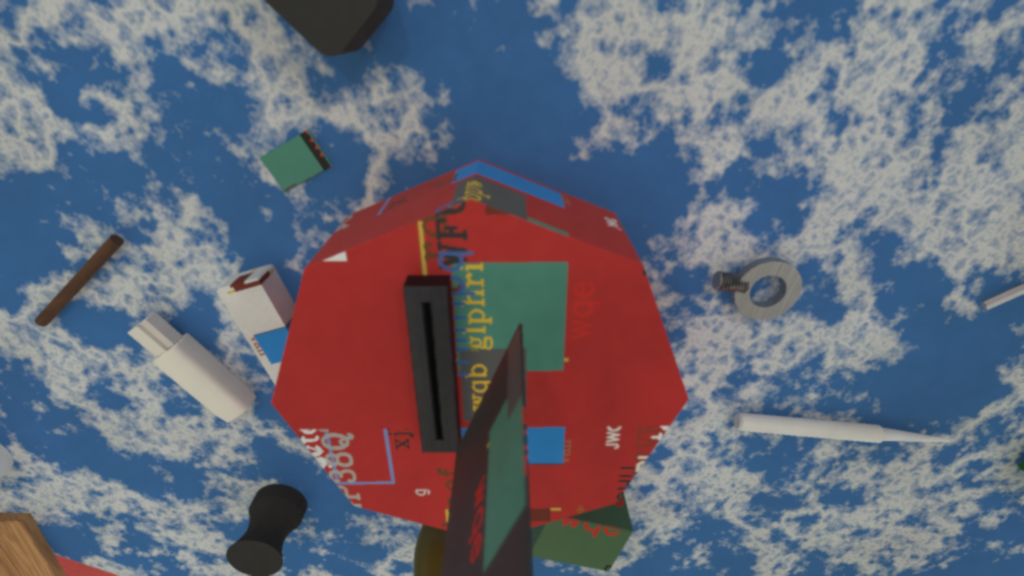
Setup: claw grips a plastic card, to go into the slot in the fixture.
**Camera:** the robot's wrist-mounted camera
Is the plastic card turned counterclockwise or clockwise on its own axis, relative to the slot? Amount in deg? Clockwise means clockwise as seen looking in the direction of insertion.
Clockwise, 23°

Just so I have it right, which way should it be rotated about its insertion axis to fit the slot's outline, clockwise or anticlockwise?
Anticlockwise

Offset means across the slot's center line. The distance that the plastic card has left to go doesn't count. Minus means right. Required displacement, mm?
17.6 mm

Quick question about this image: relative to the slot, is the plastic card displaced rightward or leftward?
It's displaced rightward.

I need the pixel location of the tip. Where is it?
[487, 391]

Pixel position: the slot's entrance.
[433, 377]

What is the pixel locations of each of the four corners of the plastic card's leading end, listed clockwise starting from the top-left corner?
[517, 326], [520, 327], [460, 447], [457, 446]

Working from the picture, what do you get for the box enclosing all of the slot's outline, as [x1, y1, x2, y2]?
[423, 304, 442, 440]

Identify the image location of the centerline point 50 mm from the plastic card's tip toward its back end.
[479, 528]

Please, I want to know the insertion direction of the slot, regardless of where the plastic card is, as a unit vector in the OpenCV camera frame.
[-0.01, -0.46, 0.89]

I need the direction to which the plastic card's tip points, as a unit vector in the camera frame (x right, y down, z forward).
[-0.01, -0.46, 0.89]

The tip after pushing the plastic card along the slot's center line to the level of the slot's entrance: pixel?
[487, 377]

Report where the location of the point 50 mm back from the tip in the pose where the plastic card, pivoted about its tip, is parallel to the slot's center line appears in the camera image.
[479, 528]
